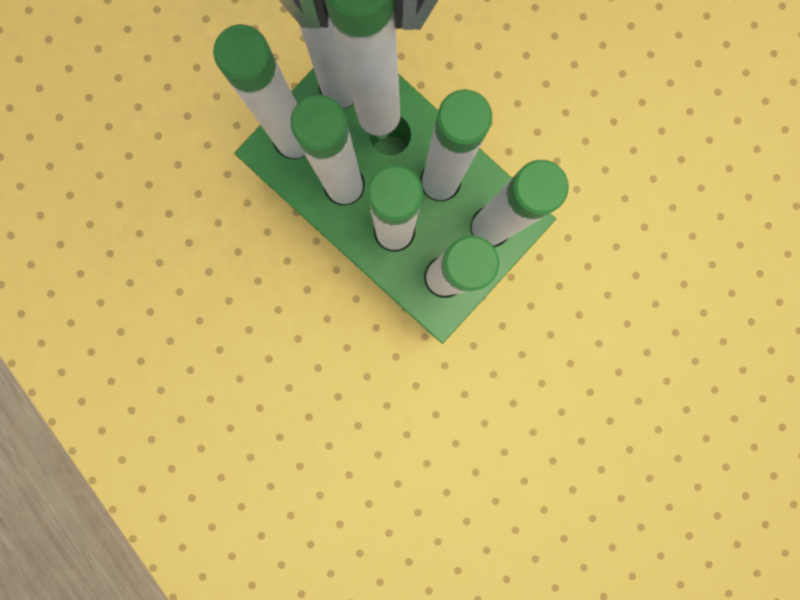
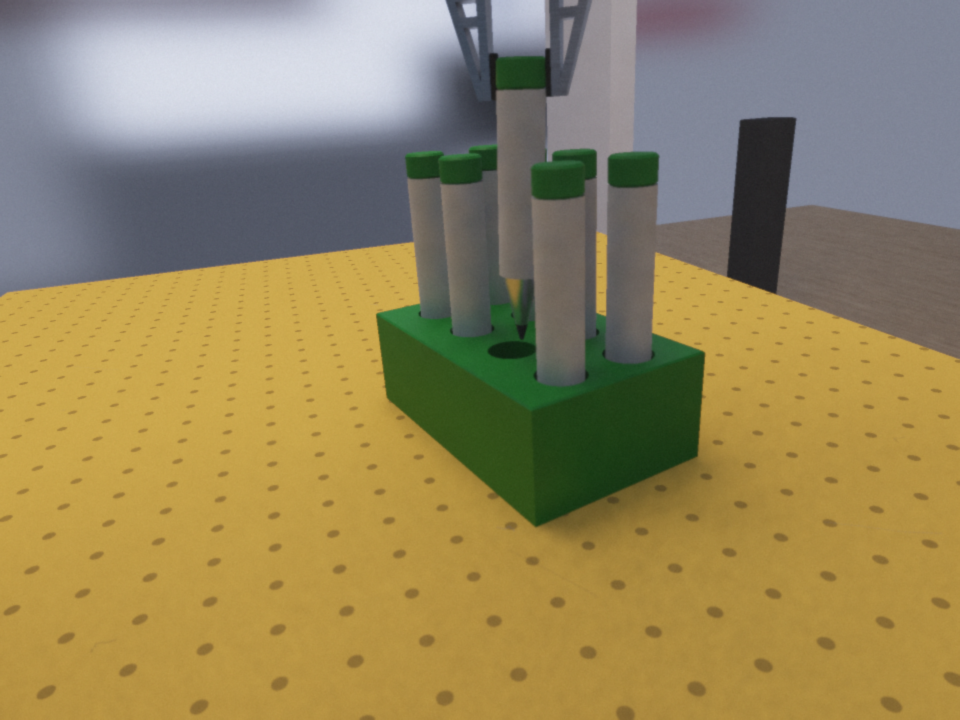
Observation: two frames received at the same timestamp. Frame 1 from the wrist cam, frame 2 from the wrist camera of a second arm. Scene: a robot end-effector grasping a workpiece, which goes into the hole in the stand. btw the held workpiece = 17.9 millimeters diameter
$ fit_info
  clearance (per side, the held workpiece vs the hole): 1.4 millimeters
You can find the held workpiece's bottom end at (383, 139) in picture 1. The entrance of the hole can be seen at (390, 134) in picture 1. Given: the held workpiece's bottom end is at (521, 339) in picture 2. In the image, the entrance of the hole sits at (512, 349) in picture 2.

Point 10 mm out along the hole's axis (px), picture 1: (390, 126)
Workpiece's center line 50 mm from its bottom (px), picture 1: (374, 89)
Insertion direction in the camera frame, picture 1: [-0.01, 0.01, 1.00]
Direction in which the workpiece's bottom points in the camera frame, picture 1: [0.02, 0.01, 1.00]
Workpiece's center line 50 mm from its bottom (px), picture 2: (521, 218)
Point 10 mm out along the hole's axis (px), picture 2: (511, 327)
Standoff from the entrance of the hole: 3.7 mm
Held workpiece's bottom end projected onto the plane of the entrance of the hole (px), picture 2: (522, 347)
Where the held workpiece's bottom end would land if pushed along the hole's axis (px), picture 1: (383, 141)

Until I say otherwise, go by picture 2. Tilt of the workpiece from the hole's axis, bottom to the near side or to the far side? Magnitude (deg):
Far side, 1 degree

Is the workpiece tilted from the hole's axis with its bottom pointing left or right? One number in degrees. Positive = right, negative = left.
-2

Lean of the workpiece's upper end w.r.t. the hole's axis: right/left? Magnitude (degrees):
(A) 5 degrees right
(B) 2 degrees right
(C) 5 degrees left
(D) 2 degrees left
B

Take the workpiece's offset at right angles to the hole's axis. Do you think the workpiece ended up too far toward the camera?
No

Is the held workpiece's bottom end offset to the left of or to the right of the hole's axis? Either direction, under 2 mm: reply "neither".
Right

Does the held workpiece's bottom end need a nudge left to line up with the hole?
Yes

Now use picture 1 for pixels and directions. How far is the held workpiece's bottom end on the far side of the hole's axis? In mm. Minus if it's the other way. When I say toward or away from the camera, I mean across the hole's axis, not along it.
-3.5

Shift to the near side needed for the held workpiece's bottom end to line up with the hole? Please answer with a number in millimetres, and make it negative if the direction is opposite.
-3.5
